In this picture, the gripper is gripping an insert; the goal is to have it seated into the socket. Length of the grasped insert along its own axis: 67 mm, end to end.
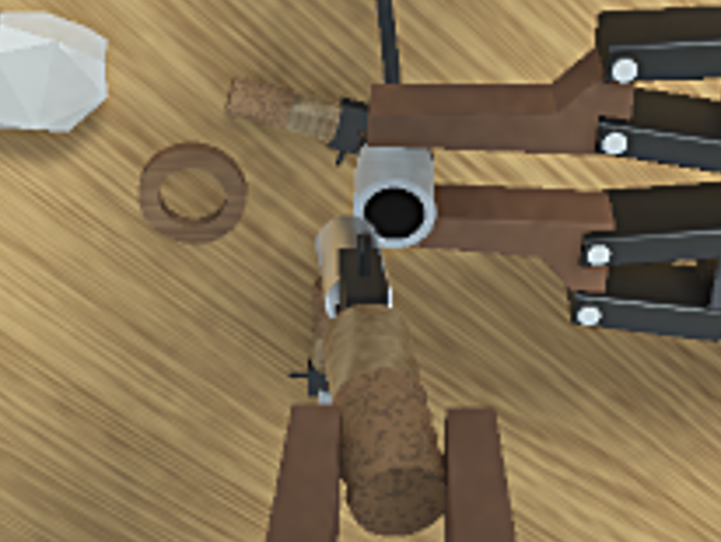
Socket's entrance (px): [394, 214]
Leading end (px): [346, 240]
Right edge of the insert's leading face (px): [376, 239]
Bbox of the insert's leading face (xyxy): [317, 215, 375, 265]
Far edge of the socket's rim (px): [392, 239]
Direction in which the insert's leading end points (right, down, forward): [-0.13, -0.46, 0.88]
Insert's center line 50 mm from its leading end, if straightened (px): [331, 432]
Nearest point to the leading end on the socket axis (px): [393, 238]
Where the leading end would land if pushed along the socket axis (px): [348, 215]
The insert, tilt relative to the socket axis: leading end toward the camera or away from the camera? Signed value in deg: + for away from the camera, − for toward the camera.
3
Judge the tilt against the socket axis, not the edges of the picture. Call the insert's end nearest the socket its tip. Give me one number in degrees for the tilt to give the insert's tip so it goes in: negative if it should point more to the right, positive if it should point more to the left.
-8°
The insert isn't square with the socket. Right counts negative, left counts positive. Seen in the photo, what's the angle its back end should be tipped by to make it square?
8°
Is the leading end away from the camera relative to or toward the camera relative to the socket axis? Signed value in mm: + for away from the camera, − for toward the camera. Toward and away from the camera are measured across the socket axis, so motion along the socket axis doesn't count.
0.9
